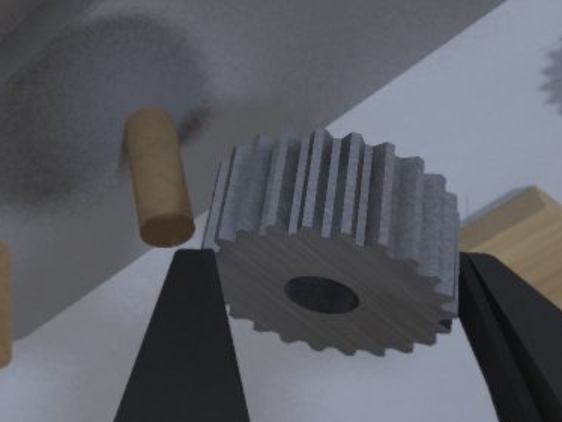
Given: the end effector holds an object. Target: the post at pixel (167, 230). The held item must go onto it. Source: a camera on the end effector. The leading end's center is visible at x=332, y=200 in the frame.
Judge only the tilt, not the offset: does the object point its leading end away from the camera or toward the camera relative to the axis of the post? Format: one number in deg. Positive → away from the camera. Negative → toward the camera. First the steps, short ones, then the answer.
If it were straight, the object would be seen about 53° from end-on
It's seen about 57° from end-on
Its rear end leans 57 - 53 = 4° away from the camera, so its leading end points toward the camera
Answer: -4

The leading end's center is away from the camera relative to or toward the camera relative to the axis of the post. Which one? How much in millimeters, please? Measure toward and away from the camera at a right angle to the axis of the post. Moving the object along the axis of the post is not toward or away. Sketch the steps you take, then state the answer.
Leading end at x=332, y=200, post at x=167, y=230
Gap along the axis ≈ 6.3 mm
Pushed straight on, it lands at x=321, y=167
Its miss has a component of 30.2 px toward the camera
Scale that way ≈ 4.1 px/mm
Offset = 30.2 / 4.1 = 7.4 mm
Answer: Toward, 7.4 mm

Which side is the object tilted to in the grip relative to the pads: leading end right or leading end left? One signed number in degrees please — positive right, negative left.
18

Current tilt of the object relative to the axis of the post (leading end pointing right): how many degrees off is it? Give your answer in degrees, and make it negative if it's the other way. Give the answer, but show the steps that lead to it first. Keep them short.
Leading end at x=332, y=200
10 mm back along its center line: x=325, y=259
If it were straight, that would be at x=352, y=256
The difference has a component of 26.3 px left
At about 7.41 px/mm, that's 26.3 / 7.41 = 3.5 mm
Its rear end leans asin(3.5 / 10) = 20° that way, so its leading end points right
Answer: 20

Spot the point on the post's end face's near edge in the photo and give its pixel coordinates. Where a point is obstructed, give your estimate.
x=161, y=213

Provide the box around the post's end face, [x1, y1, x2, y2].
[139, 212, 195, 248]
